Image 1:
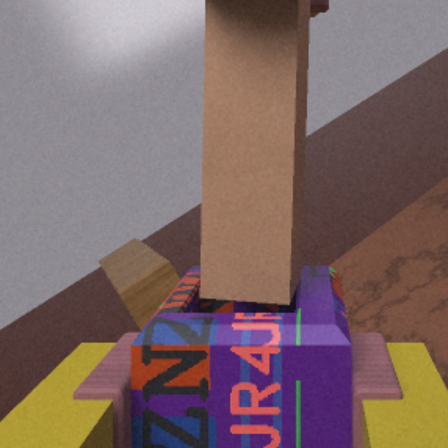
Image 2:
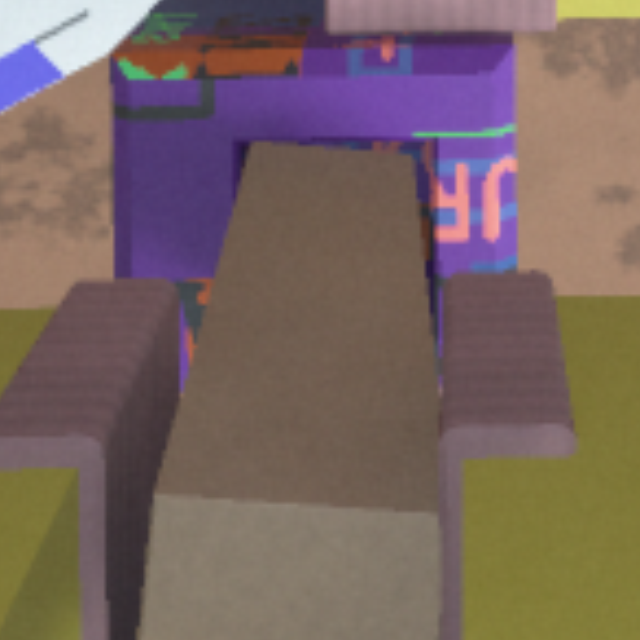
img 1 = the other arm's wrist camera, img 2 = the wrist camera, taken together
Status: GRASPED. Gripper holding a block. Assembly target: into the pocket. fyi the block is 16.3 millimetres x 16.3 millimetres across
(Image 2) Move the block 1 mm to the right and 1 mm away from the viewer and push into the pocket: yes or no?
No. Tilt the block's back end 3 degrees to the left and 3 degrees away from the viewer, pivoting on its leading end. Twist it 7 degrees anticlockwise, as seen from its back end. Then make that move, and slide it straight in.

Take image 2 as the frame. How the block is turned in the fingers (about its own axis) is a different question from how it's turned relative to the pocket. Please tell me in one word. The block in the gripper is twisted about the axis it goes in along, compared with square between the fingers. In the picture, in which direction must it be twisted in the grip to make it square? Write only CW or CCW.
CCW

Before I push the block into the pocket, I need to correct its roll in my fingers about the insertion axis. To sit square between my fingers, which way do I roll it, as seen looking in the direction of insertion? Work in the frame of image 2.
Counterclockwise

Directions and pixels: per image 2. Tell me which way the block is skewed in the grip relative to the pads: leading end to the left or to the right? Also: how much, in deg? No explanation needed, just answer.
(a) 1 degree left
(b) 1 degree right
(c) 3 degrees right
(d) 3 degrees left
d
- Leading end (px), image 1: [253, 286]
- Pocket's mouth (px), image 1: [244, 294]
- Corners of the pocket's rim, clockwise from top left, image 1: [201, 279], [297, 279], [295, 311], [181, 311]
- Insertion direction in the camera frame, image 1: [0.00, 1.00, 0.02]
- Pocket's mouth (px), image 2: [336, 240]
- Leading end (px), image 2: [324, 228]
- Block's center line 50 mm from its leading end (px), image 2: [306, 433]
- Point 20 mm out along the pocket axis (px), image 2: [319, 315]
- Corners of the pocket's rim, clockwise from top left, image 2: [237, 145], [431, 141], [434, 335], [240, 339]
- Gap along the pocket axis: 1 mm
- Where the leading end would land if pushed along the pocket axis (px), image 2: [325, 224]
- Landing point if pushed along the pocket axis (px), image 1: [253, 292]

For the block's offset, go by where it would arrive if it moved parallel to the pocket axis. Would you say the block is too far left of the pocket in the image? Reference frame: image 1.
No

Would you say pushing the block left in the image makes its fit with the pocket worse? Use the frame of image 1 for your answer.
No
